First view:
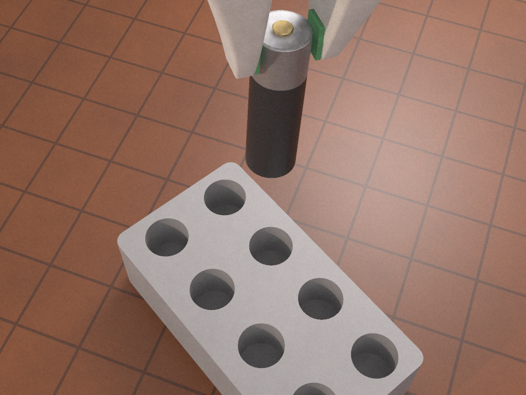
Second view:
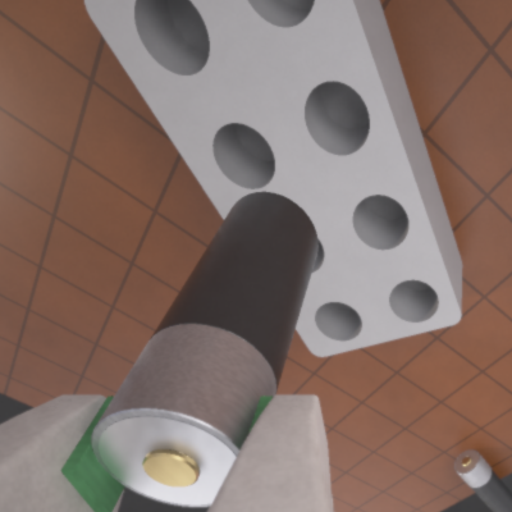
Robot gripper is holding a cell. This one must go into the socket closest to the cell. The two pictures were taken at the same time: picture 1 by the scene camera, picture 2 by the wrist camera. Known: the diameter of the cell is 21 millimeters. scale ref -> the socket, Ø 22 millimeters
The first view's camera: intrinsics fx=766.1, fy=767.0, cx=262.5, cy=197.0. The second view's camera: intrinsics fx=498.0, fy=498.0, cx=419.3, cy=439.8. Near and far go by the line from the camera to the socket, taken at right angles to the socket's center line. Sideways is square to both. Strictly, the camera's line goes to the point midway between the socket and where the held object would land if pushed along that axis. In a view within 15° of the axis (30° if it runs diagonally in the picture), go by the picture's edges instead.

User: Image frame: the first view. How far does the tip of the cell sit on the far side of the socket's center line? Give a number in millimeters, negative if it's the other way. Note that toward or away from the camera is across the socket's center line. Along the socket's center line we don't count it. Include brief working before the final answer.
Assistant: The first view: tip at (270, 158), socket at (270, 245)
The second view: tip at (273, 237), socket at (337, 120)
Let g be the gap along the axis, d the offset away from the first view's camera, and s the offset to the right in the first view
s ≈ -1.5 mm
In the first view it looks 36.1 mm out along the axis: 0.47 g + 0.88 d = 36.1
In the second view it looks 28.7 mm out along the axis: 0.36 g - 0.91 d - 0.19 s = 28.7
Solving: g = 77.7 mm, d = -0.5 mm
Answer: -0.5
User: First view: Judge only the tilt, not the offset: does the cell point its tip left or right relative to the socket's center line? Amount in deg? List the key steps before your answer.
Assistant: Tip at (270, 158)
50 mm back along its center line: (278, 71)
If it were straight, that would be at (272, 79)
The difference has a component of 5.6 px right
At about 2.77 px/mm, that's 5.6 / 2.77 = 2.0 mm
Its tail end leans asin(2.0 / 50) = 2° that way, so its tip points left
Answer: Left, 2°
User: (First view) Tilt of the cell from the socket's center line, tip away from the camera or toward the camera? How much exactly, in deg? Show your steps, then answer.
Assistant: If it were straight, the cell would be seen about 35° from end-on
It's seen about 39° from end-on
Its tail end leans 39 - 35 = 4° away from the camera, so its tip points toward the camera
Answer: Toward, 4°
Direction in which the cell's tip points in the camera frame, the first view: [-0.05, 0.59, 0.81]
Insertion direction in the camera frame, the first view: [-0.01, 0.53, 0.85]
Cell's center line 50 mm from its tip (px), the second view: (213, 373)
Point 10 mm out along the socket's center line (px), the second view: (332, 131)
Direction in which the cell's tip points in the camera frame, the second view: [0.00, -0.73, 0.68]
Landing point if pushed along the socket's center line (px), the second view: (332, 120)
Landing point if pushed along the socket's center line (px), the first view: (267, 246)
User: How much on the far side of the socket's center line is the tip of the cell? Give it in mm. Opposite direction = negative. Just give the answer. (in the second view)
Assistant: +1.0
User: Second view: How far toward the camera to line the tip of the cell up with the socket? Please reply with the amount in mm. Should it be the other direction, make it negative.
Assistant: +1.0
